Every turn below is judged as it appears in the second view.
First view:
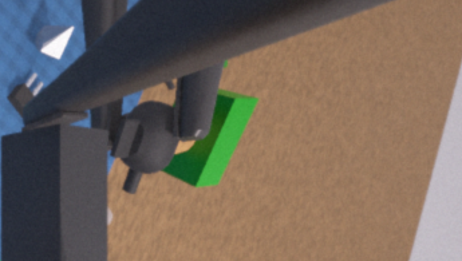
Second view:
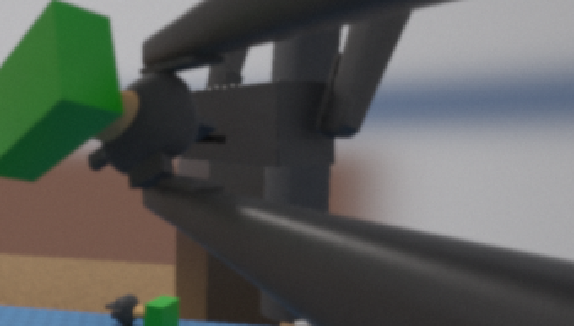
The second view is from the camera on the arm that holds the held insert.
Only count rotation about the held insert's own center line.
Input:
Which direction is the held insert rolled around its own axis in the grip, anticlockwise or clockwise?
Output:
Anticlockwise
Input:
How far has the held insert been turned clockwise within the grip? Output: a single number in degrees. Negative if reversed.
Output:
-26.5
